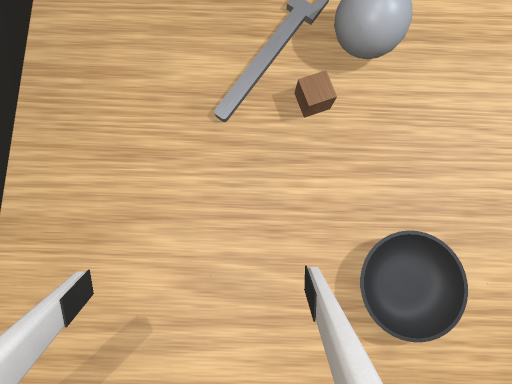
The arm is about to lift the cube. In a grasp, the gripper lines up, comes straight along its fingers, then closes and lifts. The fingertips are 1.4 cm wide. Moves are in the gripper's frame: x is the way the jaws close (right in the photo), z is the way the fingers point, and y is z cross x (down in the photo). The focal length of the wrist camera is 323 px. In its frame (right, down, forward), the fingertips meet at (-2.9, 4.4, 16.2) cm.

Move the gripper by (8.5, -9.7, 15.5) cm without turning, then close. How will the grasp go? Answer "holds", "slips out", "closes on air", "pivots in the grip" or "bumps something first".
holds
